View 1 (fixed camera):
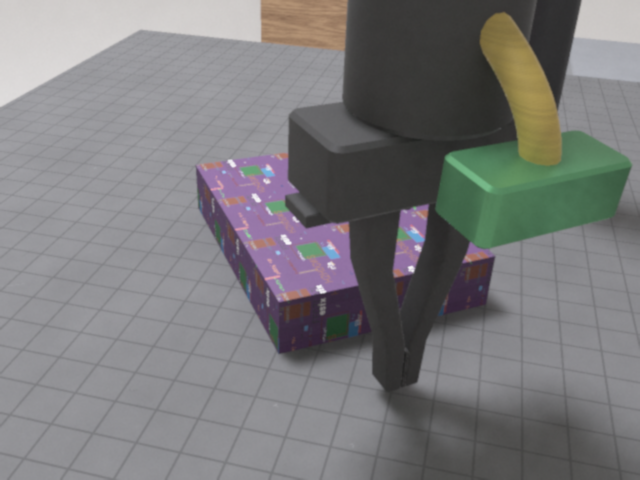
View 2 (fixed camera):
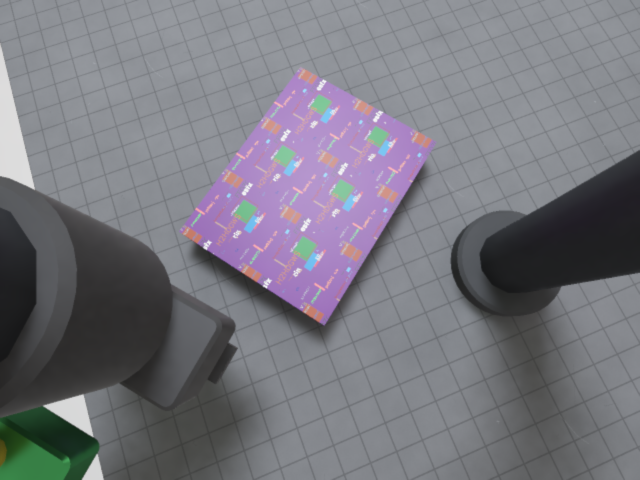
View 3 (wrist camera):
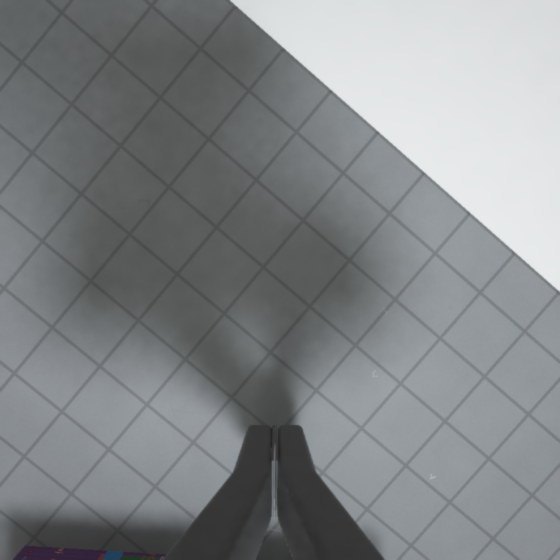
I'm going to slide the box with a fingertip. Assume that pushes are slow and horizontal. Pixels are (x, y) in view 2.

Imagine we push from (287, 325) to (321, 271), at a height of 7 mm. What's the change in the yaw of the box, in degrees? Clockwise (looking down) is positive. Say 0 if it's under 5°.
-10
